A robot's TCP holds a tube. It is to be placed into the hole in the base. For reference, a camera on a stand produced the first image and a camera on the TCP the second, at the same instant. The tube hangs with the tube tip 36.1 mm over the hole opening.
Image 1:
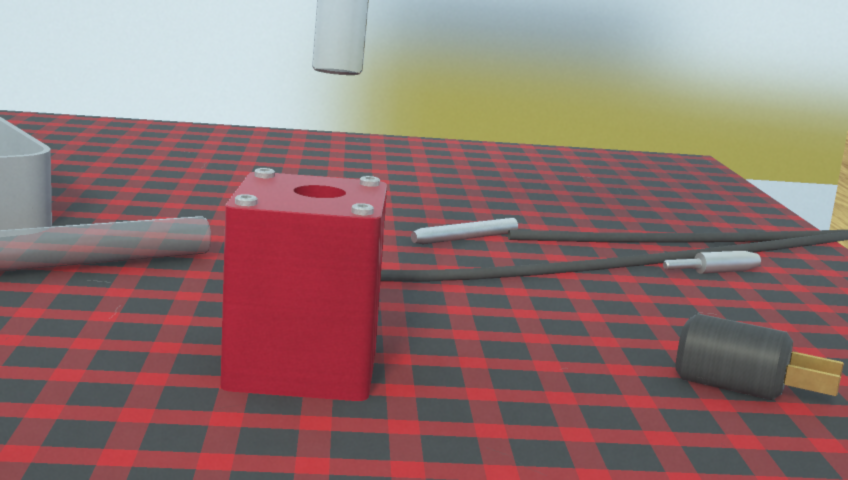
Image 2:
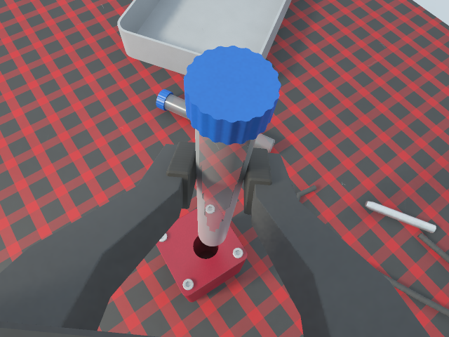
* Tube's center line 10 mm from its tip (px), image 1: (339, 37)
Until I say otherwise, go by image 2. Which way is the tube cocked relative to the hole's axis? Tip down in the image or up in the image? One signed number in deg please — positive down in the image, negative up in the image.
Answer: -1
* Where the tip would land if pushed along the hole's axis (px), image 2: (212, 247)
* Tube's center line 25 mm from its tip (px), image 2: (214, 218)
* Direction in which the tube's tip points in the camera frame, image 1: [-0.10, 0.96, 0.26]
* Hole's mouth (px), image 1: (319, 191)
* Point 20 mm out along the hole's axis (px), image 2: (205, 237)
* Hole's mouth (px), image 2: (205, 245)
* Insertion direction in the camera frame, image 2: [-0.03, 0.44, 0.90]
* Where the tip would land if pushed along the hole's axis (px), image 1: (330, 190)
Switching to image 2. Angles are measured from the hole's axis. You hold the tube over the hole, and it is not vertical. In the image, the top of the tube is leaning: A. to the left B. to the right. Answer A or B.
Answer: B
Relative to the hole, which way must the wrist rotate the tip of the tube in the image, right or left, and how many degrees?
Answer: Right, 2 degrees
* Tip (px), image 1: (337, 71)
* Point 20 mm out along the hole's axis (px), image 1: (323, 126)
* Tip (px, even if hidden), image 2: (212, 232)
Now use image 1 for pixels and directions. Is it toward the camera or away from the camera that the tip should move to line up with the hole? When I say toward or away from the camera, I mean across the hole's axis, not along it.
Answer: Toward
